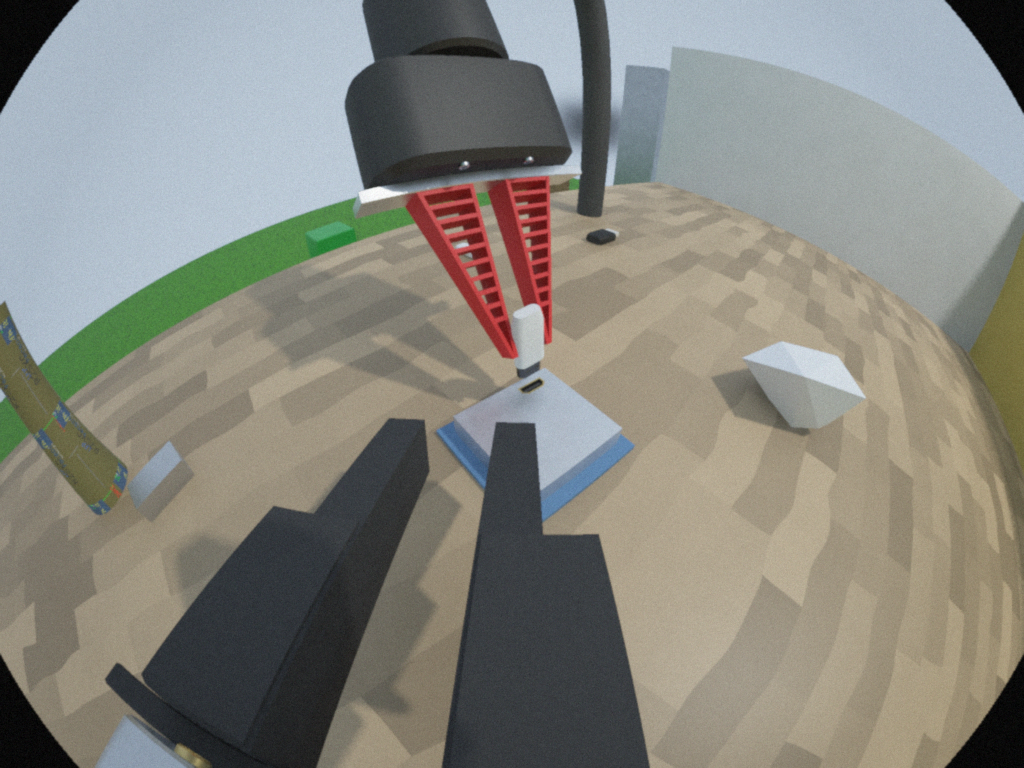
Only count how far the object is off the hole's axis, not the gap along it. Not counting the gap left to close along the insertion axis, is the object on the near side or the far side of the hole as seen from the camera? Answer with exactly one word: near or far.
far
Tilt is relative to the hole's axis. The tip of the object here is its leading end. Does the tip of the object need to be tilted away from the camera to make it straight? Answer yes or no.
no
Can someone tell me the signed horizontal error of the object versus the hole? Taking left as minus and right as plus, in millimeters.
-2.1 mm
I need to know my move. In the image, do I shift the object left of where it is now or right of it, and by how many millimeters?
Right of it, 2.1 mm
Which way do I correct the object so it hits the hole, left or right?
right
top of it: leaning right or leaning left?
left
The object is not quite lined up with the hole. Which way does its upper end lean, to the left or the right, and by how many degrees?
To the left, 5°
